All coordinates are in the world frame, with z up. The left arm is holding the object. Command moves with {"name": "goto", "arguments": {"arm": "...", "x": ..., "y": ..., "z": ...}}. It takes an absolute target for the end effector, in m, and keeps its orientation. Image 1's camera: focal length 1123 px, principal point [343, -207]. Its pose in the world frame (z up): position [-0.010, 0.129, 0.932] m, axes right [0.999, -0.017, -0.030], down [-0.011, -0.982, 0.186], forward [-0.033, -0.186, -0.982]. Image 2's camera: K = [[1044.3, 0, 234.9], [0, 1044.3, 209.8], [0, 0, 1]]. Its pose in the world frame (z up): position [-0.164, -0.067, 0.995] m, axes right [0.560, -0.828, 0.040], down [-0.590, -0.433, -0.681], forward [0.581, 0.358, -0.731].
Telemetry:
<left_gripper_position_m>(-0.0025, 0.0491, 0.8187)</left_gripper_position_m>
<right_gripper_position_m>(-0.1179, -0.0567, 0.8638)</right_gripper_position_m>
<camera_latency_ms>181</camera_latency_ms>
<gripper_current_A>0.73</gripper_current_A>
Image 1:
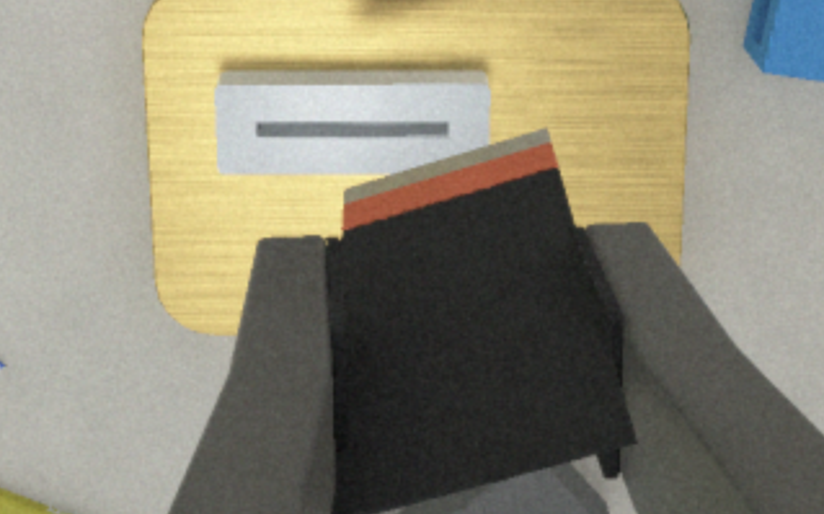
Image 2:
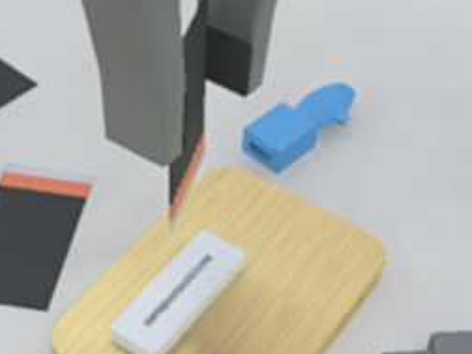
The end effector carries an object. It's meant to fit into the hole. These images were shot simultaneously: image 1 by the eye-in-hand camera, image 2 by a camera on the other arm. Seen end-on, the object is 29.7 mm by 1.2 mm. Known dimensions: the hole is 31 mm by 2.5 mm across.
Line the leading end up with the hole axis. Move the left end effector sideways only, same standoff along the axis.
{"name": "goto", "arguments": {"arm": "left", "x": -0.0162, "y": 0.0417, "z": 0.8187}}

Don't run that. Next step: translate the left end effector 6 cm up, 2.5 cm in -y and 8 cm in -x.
{"name": "goto", "arguments": {"arm": "left", "x": -0.0825, "y": 0.0241, "z": 0.8787}}
